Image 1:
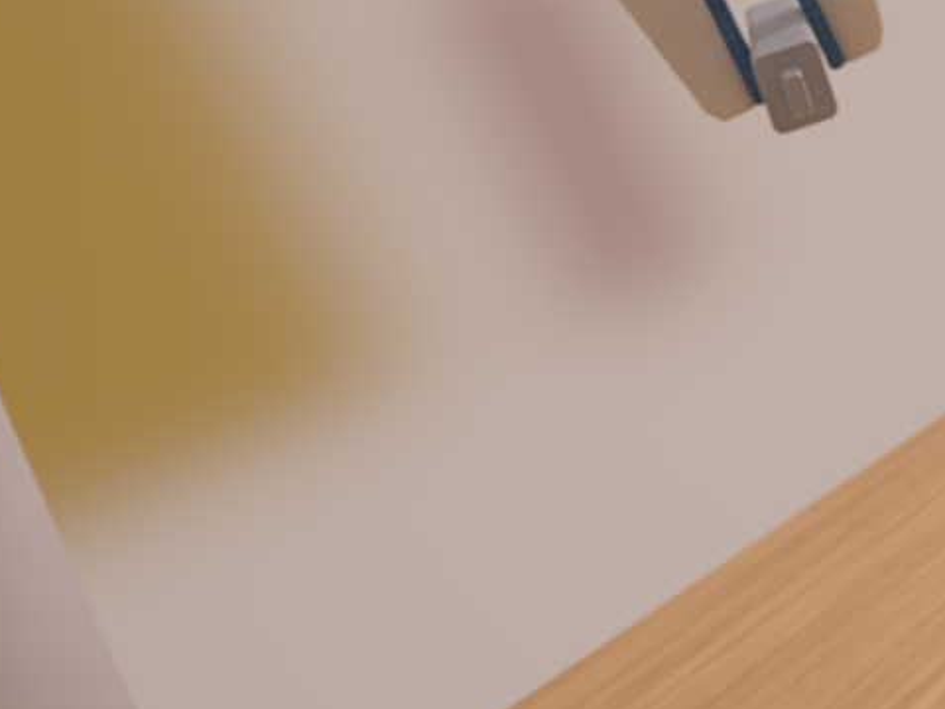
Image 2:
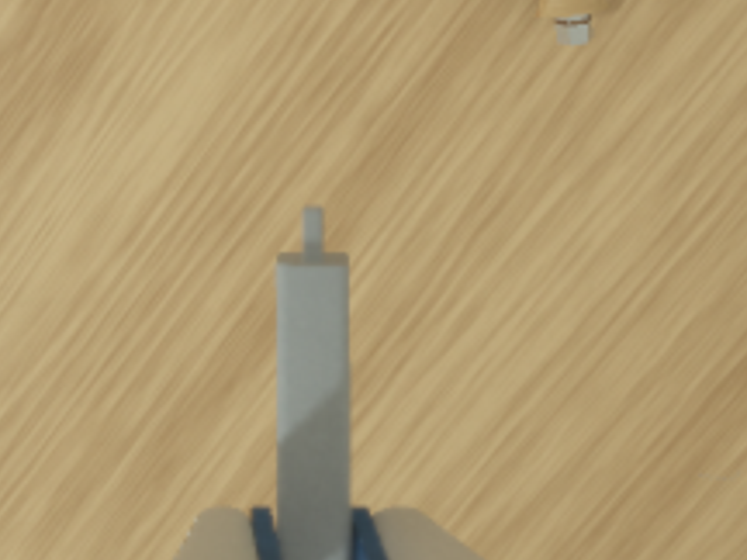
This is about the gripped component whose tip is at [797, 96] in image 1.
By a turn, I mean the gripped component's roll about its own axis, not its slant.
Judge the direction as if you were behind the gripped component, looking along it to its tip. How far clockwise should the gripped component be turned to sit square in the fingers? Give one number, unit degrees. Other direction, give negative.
7
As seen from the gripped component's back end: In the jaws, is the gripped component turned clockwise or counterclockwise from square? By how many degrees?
7° counterclockwise
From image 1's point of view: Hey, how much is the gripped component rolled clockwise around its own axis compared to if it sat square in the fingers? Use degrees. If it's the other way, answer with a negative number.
7
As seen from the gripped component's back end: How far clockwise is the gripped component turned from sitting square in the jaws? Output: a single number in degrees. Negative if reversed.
-7
